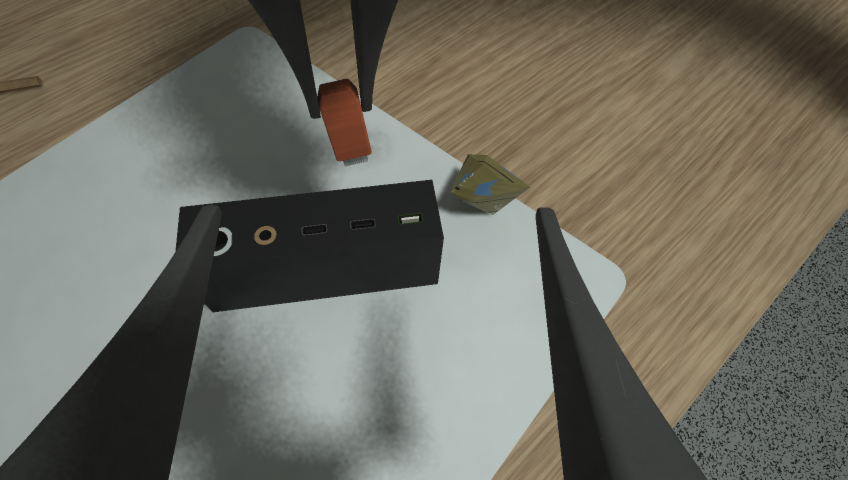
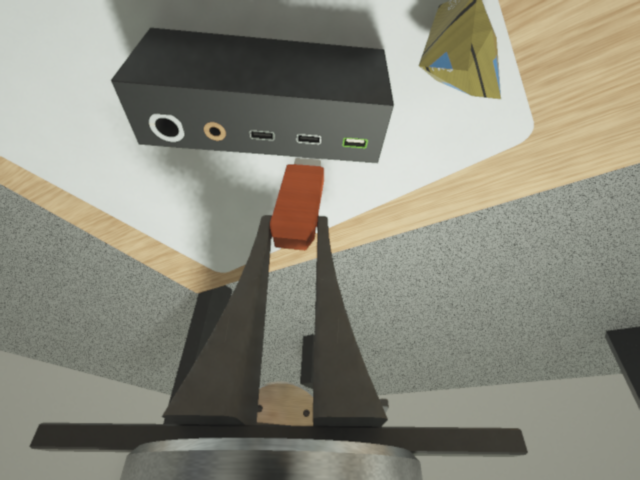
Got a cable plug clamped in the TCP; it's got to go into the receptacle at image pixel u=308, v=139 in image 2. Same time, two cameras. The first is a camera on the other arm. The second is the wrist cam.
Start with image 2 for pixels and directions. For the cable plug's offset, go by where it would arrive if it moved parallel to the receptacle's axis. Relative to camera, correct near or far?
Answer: Far

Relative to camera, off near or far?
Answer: Near

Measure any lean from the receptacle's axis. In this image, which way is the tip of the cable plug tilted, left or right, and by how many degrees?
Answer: Right, 5 degrees
